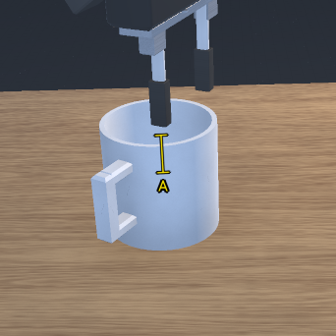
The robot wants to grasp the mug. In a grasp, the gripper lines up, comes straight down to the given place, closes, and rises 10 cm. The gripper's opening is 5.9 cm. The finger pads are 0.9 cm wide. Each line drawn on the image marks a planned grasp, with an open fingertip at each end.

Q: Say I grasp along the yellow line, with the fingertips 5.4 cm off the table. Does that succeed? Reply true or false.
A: false
